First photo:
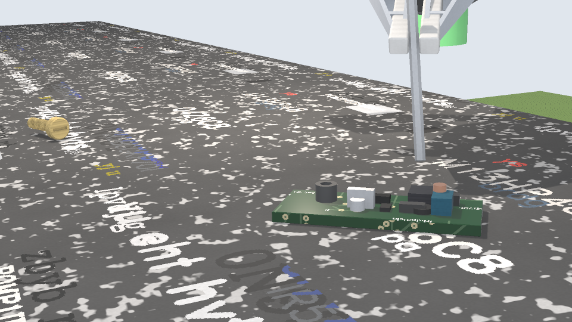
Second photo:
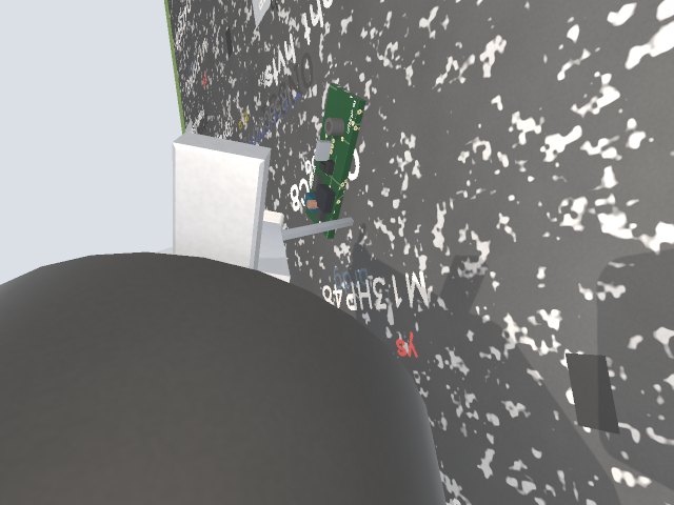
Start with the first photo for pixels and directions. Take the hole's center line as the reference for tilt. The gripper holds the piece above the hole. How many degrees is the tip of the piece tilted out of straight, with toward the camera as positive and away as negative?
+20°
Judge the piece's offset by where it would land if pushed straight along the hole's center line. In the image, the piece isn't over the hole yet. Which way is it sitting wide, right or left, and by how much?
Right, 32.4 mm
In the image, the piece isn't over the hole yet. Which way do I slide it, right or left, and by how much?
Left, 32.4 mm
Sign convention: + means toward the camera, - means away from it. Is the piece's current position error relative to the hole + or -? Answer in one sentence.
The error is -.
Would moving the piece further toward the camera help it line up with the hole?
Yes
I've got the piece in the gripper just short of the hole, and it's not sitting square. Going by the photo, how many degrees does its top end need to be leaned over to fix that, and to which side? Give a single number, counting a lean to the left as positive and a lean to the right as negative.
-3°
